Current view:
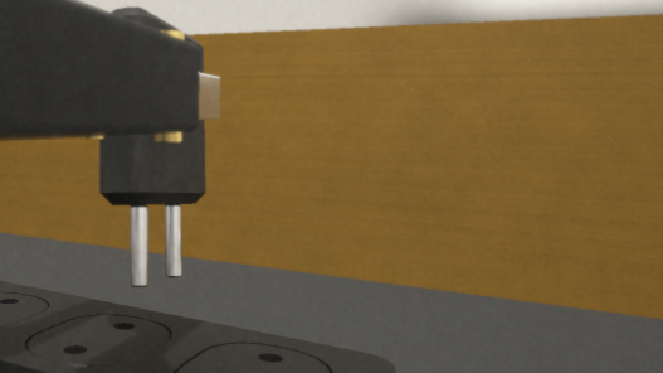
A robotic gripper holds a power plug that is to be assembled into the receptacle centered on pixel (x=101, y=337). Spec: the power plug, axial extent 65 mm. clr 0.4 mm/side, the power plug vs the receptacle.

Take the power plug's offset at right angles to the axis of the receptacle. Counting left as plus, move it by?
12.8 mm
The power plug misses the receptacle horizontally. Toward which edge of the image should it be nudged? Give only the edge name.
left
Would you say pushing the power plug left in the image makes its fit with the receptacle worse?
No
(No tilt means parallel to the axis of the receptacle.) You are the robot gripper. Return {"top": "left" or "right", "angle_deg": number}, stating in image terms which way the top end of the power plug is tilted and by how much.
{"top": "left", "angle_deg": 1.9}
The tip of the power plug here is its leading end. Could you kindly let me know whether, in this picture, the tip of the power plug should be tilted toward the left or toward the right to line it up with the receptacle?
The tip should be tilted toward the left.
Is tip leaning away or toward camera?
toward
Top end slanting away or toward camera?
away
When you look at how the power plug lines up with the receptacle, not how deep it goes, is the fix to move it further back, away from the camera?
No
